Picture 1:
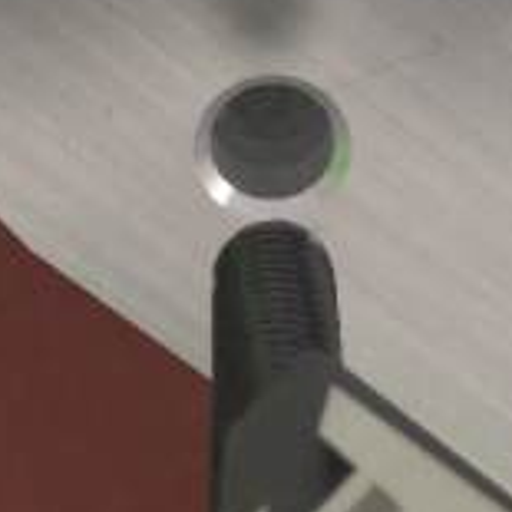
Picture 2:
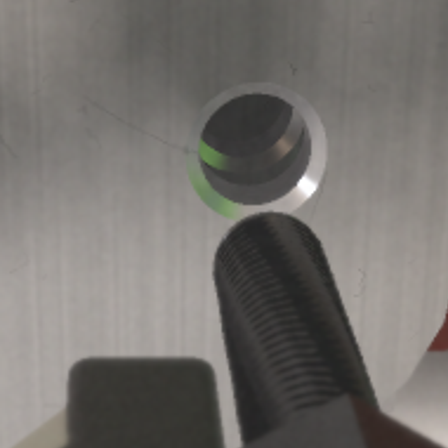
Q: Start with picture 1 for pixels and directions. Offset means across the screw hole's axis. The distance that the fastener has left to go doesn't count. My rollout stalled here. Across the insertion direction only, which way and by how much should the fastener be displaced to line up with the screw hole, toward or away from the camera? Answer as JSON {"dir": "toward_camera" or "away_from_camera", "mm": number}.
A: {"dir": "away_from_camera", "mm": 1.7}

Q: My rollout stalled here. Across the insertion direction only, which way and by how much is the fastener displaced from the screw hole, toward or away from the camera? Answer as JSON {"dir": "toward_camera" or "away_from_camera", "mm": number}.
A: {"dir": "toward_camera", "mm": 1.7}
